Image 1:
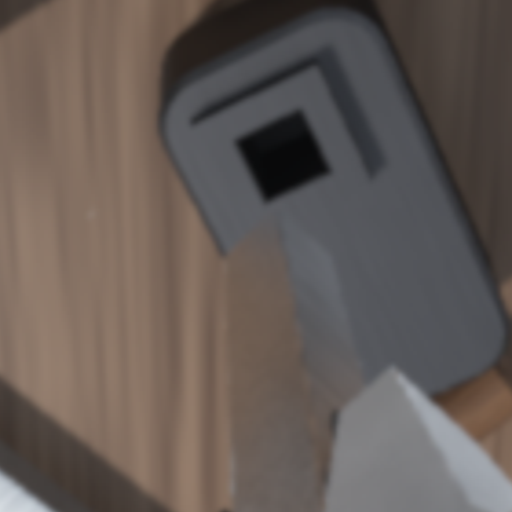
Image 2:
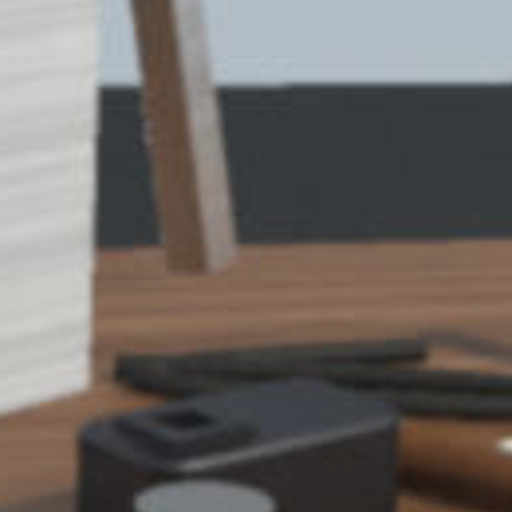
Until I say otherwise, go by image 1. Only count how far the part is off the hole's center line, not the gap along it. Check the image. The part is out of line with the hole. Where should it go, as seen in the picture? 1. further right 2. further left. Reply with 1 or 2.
1
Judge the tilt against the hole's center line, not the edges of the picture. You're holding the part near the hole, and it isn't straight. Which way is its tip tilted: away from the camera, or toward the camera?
away
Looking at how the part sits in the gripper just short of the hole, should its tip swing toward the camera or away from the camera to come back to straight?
Its tip should swing 9.5° toward the camera.
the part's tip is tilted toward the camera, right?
no
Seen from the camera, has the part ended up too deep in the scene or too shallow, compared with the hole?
Too deep
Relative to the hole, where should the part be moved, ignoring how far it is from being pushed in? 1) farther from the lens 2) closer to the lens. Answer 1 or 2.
2
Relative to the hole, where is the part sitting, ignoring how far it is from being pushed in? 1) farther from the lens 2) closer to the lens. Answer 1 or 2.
1
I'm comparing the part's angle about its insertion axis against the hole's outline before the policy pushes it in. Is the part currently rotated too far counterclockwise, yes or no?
Yes.
